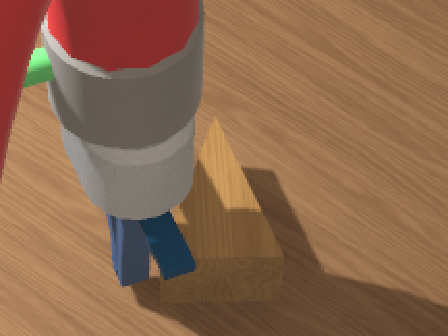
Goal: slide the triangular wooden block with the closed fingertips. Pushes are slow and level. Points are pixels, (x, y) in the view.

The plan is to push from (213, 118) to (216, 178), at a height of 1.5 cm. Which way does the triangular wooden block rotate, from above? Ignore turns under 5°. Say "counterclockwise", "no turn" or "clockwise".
no turn
